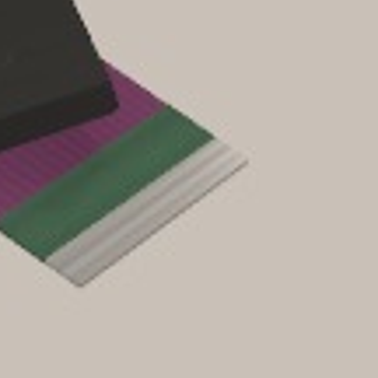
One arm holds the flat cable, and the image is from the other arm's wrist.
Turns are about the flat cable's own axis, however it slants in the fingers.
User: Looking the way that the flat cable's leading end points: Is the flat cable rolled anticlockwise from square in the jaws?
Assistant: Yes
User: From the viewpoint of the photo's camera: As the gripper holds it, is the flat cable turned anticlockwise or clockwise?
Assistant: Clockwise
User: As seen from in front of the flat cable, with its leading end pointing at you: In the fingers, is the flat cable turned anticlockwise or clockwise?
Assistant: Clockwise
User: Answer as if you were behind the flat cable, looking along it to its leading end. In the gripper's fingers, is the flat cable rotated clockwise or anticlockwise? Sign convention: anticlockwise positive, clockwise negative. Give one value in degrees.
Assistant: 18.1
